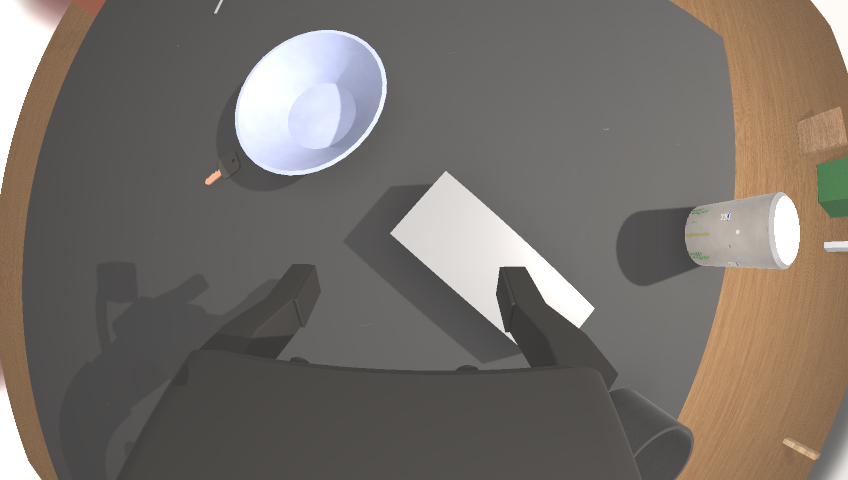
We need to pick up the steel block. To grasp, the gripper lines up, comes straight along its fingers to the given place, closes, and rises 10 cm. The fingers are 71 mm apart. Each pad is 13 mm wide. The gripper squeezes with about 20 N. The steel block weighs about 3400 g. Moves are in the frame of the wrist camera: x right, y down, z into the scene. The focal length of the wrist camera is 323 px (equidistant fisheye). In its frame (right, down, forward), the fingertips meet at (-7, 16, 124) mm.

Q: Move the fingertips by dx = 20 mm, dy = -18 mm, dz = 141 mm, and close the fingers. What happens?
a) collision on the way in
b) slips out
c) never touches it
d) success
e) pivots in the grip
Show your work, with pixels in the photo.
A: Open fingertips: (397, 237) and (483, 237)
Their height above the table: 10 mm
Way in: a finger hits the steel block at (493, 273).
Answer: a

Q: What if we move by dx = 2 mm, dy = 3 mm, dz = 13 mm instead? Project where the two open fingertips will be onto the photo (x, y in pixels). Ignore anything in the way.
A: (333, 282) and (496, 284)

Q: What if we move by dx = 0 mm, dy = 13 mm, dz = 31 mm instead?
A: (338, 296) and (482, 298)
